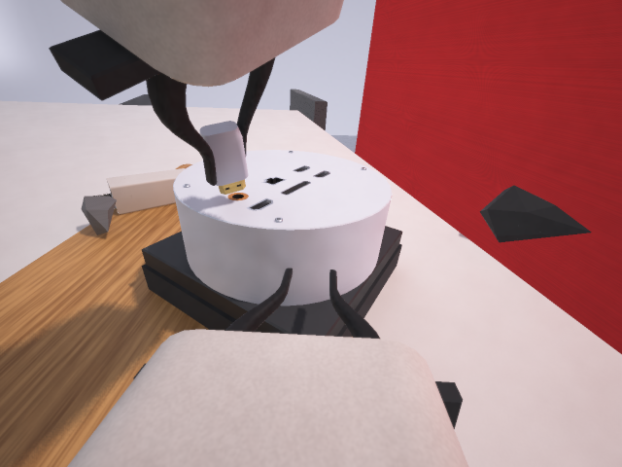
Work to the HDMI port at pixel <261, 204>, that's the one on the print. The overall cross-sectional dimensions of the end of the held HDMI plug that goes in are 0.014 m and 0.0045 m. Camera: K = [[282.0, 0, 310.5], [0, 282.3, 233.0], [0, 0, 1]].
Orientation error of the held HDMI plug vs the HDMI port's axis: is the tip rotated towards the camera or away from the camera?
Away

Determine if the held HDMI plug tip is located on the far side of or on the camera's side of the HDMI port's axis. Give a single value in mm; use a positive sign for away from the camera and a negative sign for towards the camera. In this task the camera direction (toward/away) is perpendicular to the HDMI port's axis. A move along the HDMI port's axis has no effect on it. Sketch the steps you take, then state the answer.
Tip at (233, 189), HDMI port at (261, 204)
Gap along the axis ≈ 6.6 mm
Pushed straight in, it lands at (234, 200)
Its miss has a component of 4.9 px away from the camera
Scale that way ≈ 0.76 px/mm
Offset = 4.9 / 0.76 = 6.4 mm
Answer: 6.4

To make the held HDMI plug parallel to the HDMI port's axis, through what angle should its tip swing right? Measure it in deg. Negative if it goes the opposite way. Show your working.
Tip at (233, 189)
30 mm back along its center line: (222, 144)
If it were straight, that would be at (228, 132)
The difference has a component of 5.1 px left
At about 2.2 px/mm, that's 5.1 / 2.2 = 2.3 mm
Its tail end leans asin(2.3 / 30) = 4° that way, so its tip points right
Answer: -4

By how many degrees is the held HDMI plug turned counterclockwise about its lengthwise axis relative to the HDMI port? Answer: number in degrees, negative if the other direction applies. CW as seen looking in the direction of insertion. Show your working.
Across its tip, its midline runs from (220, 193) to (245, 186)
Matched to the HDMI port, that would run from (224, 197) to (241, 182)
So it's rolled about 31° clockwise
Answer: -31

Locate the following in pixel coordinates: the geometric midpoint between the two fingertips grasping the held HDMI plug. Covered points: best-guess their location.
(227, 171)

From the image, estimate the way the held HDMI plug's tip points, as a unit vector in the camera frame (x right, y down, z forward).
[-0.07, 0.55, 0.83]
